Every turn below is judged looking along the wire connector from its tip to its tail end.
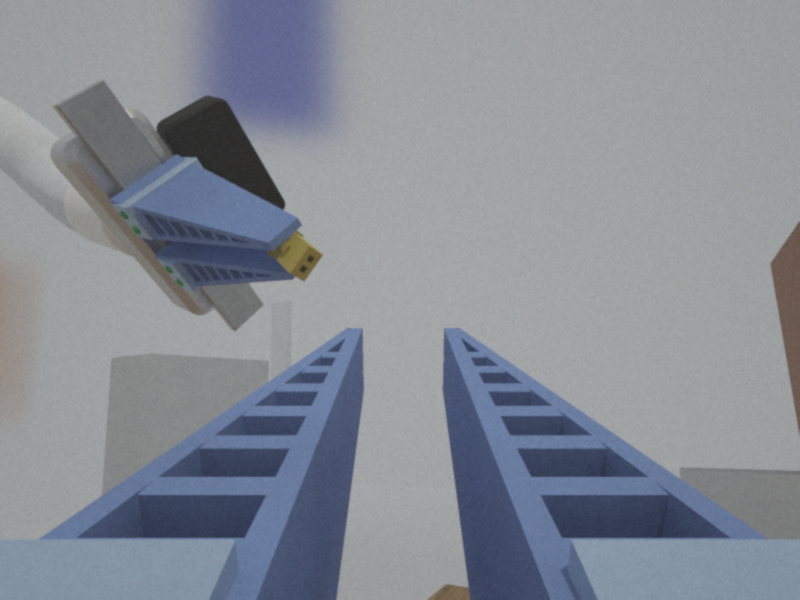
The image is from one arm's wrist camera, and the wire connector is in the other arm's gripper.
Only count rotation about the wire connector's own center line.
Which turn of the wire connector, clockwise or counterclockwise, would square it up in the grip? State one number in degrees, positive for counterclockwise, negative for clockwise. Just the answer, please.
-24
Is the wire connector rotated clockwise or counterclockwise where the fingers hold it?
counterclockwise
